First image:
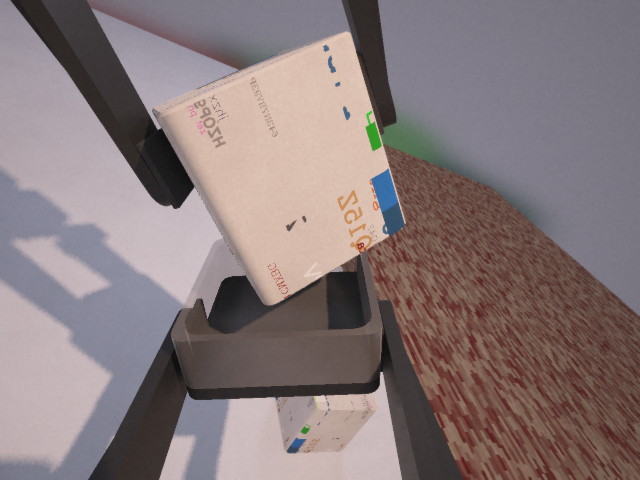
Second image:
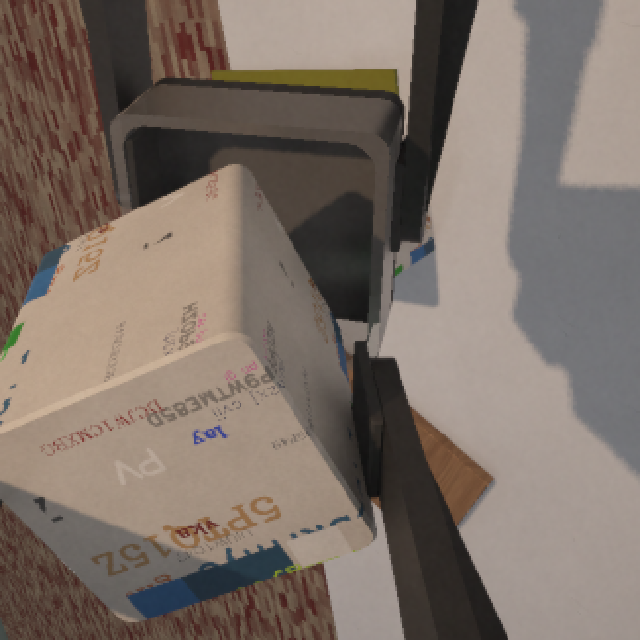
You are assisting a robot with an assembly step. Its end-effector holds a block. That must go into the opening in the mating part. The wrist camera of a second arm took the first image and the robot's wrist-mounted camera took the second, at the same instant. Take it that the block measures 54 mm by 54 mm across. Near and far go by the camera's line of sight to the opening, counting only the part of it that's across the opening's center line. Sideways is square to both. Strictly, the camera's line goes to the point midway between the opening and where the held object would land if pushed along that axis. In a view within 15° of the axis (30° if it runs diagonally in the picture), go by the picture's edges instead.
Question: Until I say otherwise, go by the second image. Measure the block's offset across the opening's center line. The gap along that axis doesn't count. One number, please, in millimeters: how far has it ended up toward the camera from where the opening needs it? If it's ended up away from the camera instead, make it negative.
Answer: -12.7 mm

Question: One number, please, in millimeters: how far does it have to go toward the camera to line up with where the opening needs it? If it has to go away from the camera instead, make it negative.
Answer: +12.7 mm

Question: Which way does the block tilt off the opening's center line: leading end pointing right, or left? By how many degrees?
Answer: 15 deg left

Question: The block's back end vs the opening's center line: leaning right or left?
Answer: right

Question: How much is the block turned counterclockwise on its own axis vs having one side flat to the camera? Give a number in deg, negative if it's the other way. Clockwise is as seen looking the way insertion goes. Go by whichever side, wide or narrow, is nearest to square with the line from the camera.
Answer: 34

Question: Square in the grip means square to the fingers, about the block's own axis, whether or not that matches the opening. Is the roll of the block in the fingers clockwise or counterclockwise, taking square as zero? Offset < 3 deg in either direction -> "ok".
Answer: counterclockwise

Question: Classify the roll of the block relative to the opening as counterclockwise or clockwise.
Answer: counterclockwise

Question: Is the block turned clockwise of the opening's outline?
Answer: No.

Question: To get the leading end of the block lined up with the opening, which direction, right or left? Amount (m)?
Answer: 0.0046 m right

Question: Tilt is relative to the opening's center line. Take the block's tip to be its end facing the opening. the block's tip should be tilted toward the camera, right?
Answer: yes

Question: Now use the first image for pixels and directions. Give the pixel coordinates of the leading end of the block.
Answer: (309, 239)

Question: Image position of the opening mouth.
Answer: (283, 276)

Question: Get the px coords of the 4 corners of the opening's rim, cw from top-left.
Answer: (220, 240), (356, 235), (374, 328), (178, 335)

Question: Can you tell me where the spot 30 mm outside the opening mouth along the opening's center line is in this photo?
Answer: (275, 200)

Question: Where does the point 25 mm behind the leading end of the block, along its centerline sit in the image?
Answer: (283, 179)

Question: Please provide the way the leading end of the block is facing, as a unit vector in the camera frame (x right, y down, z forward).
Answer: [0.35, 0.82, 0.46]

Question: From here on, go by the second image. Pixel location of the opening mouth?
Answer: (247, 249)

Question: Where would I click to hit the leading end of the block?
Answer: (195, 297)

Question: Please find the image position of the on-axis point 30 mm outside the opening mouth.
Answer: (204, 322)

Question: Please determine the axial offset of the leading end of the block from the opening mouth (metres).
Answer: 0.0103

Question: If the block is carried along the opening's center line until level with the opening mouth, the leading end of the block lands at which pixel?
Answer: (209, 274)

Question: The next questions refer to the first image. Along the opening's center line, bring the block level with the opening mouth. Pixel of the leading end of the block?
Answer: (311, 262)

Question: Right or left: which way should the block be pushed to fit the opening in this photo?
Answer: It should be pushed to the left.

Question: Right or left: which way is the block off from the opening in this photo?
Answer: It's off to the right.
